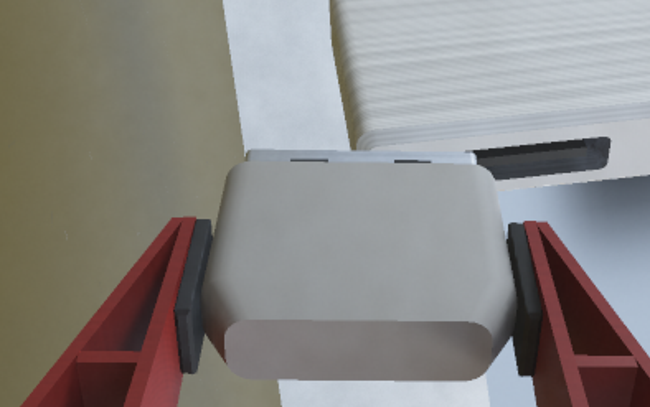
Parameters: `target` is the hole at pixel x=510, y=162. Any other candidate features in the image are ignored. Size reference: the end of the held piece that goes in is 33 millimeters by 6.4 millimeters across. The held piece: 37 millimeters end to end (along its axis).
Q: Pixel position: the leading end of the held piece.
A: [361, 168]
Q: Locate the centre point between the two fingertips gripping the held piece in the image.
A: [359, 249]
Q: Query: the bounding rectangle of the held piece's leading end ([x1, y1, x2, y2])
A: [245, 148, 476, 187]
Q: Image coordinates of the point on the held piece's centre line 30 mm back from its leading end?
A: [359, 309]
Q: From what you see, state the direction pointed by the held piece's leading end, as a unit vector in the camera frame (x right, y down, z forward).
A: [-0.01, -0.52, 0.86]
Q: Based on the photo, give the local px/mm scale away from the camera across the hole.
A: 4.5
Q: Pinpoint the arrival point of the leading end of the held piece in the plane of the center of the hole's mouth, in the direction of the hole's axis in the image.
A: [351, 116]
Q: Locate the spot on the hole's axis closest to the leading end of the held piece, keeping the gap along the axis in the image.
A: [529, 213]
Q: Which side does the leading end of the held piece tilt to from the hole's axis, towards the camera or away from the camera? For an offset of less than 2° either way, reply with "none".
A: away
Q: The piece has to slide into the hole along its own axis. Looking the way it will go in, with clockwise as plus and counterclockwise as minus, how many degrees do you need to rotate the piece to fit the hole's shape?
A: -2.9°
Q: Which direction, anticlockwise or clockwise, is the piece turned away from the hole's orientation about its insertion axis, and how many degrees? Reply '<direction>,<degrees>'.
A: clockwise,2.9
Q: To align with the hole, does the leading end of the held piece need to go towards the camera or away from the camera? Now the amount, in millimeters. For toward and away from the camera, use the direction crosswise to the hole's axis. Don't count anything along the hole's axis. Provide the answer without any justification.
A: away, 18 mm
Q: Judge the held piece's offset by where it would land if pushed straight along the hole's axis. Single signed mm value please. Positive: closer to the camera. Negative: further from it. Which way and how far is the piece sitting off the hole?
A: 18
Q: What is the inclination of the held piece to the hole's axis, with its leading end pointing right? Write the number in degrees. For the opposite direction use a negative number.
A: 5.5
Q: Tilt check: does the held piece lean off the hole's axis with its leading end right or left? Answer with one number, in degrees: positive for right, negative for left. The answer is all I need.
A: 5.5
